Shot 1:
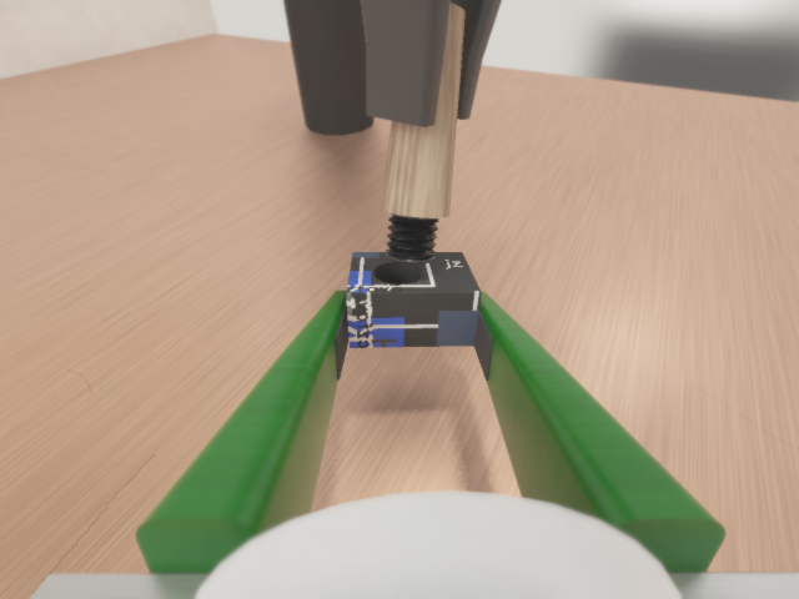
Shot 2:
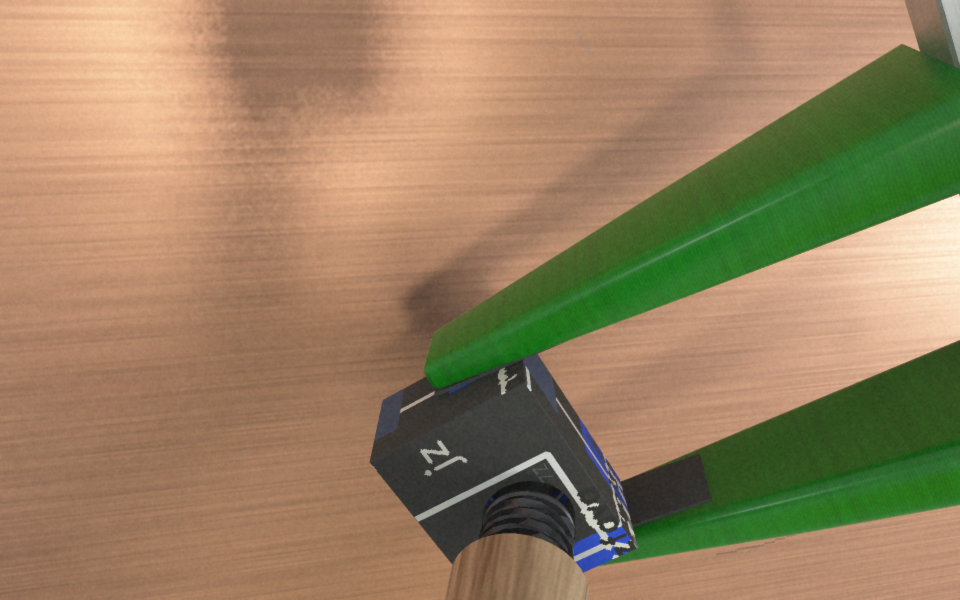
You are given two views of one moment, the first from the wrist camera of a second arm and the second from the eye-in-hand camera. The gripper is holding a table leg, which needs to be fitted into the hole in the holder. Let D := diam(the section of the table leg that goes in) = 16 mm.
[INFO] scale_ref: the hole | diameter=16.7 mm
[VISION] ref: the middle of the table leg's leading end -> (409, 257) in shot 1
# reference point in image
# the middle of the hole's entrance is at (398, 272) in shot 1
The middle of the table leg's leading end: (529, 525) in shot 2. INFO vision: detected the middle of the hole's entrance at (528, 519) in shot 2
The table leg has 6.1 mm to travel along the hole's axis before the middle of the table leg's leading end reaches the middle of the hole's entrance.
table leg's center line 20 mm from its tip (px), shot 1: (416, 193)
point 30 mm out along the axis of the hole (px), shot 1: (399, 179)
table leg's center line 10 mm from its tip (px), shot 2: (522, 567)
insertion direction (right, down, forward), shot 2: [0.00, -0.41, 0.91]
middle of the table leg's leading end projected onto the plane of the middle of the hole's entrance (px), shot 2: (527, 501)
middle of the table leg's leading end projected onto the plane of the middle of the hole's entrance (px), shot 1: (409, 274)
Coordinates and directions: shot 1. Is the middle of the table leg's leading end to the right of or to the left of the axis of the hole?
right
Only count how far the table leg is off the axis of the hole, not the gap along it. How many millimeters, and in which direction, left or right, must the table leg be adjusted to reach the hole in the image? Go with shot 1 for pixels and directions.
3.5 mm, left
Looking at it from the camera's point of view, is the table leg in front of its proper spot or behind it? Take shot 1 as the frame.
front
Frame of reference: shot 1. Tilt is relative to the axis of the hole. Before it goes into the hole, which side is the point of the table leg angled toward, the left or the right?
It's angled toward the left.
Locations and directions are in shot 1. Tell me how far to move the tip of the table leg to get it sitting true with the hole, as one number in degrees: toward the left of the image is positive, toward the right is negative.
-4°
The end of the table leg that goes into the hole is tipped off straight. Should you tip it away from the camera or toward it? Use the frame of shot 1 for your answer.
away
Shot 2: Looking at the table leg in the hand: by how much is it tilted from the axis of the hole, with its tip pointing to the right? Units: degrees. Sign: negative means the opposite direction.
10
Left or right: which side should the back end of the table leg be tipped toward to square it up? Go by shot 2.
Right
